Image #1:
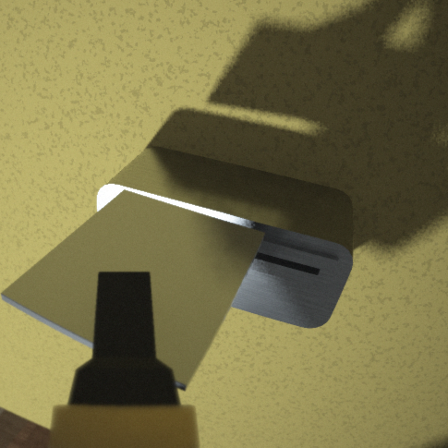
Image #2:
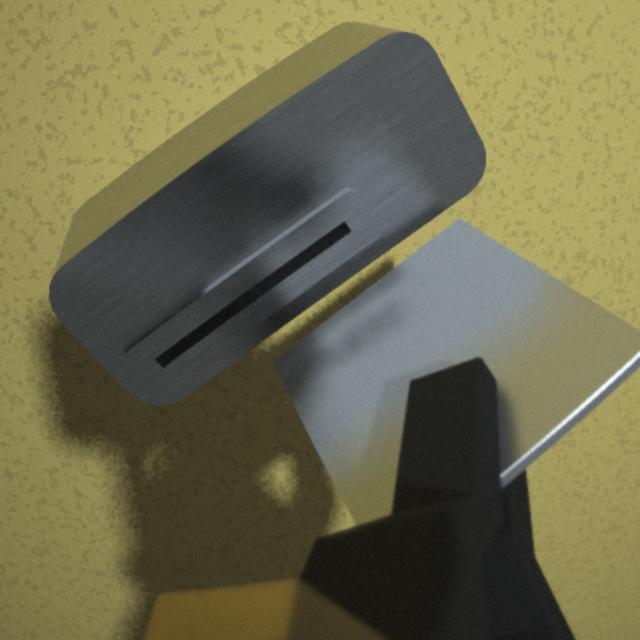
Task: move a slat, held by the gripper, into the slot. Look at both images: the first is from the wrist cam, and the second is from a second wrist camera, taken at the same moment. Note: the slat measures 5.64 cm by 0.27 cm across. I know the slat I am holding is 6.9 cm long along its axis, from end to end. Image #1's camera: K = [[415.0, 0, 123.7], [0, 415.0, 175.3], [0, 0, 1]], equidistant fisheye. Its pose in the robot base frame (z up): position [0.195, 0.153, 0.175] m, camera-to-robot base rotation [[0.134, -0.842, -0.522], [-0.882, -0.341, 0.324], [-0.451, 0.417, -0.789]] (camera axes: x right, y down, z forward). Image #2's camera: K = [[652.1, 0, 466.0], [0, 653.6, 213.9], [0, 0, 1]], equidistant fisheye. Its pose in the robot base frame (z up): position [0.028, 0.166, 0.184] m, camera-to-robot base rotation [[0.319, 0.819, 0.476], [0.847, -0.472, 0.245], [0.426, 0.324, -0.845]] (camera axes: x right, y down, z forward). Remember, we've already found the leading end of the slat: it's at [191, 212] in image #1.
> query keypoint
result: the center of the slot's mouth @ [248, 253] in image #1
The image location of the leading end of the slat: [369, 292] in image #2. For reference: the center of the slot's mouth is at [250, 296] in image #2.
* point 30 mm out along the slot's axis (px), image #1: [228, 304]
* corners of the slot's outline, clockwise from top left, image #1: [180, 230], [320, 269], [317, 275], [179, 236]
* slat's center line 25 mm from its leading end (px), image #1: [160, 249]
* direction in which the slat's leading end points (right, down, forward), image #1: [0.51, -0.41, 0.76]
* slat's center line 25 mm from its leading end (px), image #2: [412, 339]
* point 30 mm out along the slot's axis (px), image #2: [272, 363]
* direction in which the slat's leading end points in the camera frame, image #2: [-0.47, -0.28, 0.83]
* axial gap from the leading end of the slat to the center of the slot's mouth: 5.6 mm
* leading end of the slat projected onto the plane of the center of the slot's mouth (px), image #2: [362, 282]
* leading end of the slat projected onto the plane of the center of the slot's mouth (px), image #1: [195, 205]
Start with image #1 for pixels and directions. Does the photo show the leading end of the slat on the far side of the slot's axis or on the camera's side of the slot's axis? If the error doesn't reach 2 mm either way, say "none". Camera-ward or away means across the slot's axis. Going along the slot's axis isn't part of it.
camera's side
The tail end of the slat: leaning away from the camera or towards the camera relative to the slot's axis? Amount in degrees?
away, 1 deg
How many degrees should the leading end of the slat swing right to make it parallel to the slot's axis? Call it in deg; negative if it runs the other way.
-3
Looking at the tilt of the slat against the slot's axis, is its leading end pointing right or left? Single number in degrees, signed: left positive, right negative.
-3
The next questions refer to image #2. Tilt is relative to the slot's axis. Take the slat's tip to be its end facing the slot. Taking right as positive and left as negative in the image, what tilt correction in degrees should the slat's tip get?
4°
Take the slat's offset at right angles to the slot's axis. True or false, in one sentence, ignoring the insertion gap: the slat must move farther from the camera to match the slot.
False, it must not move farther from the camera.
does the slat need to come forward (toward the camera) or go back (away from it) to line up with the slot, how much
forward, 10.5 mm
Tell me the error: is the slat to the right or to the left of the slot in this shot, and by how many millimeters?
To the right, 25.7 millimeters
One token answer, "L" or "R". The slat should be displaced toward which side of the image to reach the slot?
L
